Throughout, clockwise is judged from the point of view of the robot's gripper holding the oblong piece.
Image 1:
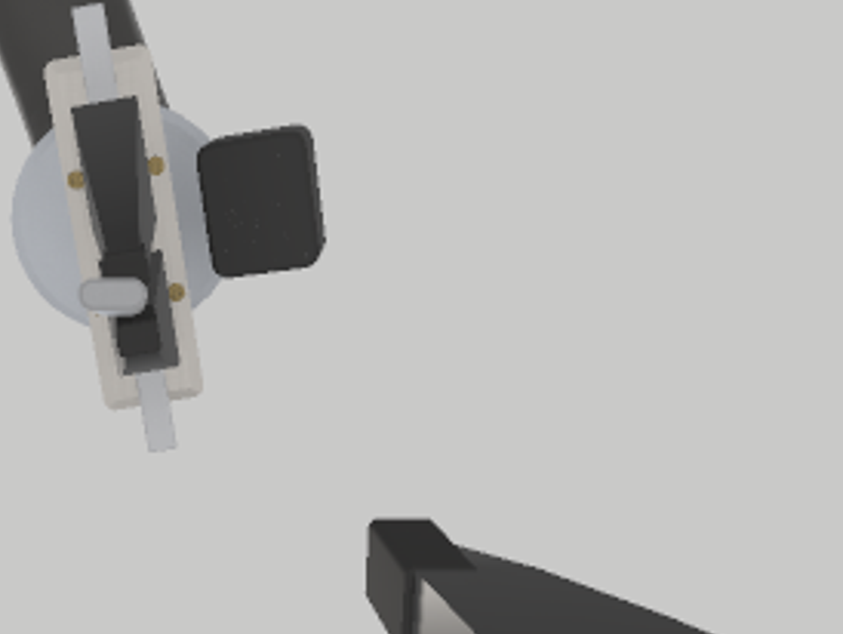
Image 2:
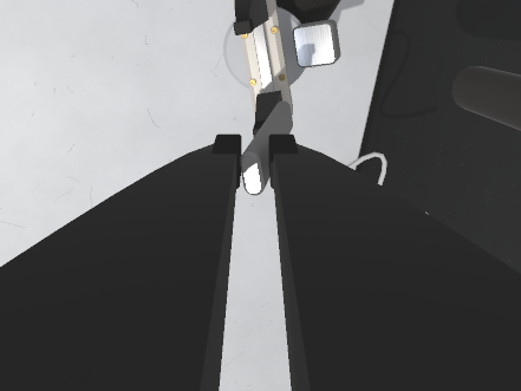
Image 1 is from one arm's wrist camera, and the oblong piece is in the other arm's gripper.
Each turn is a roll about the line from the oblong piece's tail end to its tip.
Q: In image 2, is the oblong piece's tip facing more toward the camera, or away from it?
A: Away
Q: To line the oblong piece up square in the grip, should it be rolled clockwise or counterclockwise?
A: Clockwise
